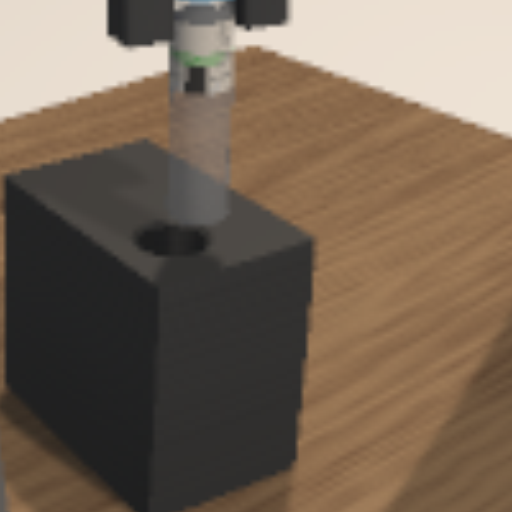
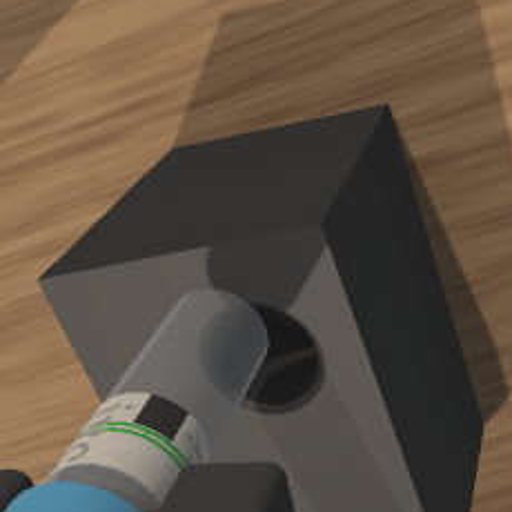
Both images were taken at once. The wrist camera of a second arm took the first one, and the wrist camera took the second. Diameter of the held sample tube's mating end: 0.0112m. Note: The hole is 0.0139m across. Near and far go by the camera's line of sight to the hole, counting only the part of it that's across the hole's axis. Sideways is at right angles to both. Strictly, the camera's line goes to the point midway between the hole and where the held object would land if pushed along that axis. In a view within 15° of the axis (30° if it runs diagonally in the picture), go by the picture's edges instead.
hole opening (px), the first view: [172, 237]
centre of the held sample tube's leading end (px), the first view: [197, 214]
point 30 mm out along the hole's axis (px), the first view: [175, 88]
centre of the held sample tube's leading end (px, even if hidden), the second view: [221, 330]
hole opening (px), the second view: [262, 360]
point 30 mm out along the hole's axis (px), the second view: [193, 491]
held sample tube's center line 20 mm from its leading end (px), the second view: [167, 416]
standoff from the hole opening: 8.2 mm
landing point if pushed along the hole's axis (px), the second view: [239, 301]
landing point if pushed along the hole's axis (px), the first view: [196, 254]

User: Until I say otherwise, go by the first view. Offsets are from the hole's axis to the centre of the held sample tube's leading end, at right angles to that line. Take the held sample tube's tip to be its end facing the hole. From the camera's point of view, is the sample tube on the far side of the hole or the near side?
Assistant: The near side

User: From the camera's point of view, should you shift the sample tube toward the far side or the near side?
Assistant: The far side
